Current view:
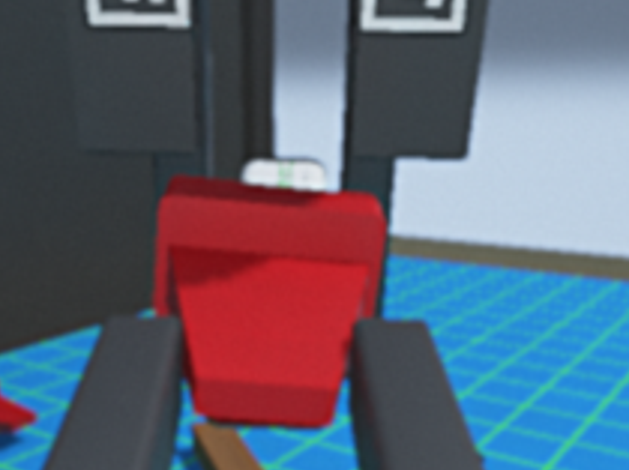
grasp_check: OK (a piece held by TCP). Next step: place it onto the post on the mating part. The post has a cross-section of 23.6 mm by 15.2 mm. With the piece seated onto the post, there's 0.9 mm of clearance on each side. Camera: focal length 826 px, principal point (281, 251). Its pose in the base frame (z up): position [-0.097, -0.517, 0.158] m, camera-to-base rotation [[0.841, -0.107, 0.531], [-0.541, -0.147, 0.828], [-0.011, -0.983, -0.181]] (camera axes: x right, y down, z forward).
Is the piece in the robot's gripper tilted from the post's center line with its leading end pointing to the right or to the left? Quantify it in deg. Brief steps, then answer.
Leading end at (267, 255)
30 mm back along its center line: (265, 346)
If it were straight, that would be at (256, 346)
The difference has a component of 8.9 px to the right
At about 8.18 px/mm, that's 8.9 / 8.18 = 1.1 mm
Its back end leans asin(1.1 / 30) = 2° that way, so its leading end points to the left
So: Left, 2 degrees
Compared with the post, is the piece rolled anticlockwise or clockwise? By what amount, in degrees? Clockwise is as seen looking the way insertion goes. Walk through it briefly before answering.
Across its leading end, its midline runs from (164, 246) to (368, 265)
Matched to the post, that would run from (164, 254) to (368, 256)
So it's rolled about 5° clockwise
So: Clockwise, 5 degrees
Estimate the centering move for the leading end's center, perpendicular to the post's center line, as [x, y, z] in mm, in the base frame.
[2.5, 4.4, -25.7]
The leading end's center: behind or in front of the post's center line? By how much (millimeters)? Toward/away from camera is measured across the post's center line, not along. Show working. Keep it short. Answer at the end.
Leading end at (267, 255), post at (268, 398)
Gap along the axis ≈ 0.8 mm
Pushed straight on, it lands at (267, 253)
Its miss has a component of 143.6 px toward the viewer
Scale that way ≈ 5.5 px/mm
Offset = 143.6 / 5.5 = 26.1 mm
So: In front, 26.1 mm
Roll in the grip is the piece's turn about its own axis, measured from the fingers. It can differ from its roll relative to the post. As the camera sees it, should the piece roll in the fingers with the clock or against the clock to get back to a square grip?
against the clock
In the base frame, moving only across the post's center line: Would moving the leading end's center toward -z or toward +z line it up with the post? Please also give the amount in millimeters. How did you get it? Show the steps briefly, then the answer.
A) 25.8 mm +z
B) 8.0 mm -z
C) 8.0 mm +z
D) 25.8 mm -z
Move to the right ≈ 2.2 mm, along [0.83, -0.55, -0.10]
Move away from the viewer ≈ 26.1 mm, along [0.02, 0.21, -0.98]
z: 2.2 × -0.1 + 26.1 × -0.98 = -25.8 mm
So: D
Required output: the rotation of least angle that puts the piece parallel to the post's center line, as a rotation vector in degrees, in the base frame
[0, 0, -2]
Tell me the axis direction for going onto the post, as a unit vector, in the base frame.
[0.55, 0.81, 0.19]
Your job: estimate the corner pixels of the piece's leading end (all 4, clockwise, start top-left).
(168, 173), (379, 193), (357, 331), (160, 314)
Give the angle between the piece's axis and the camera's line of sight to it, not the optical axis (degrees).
22 degrees
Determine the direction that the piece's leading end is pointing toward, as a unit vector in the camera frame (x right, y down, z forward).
[-0.01, -0.37, 0.93]
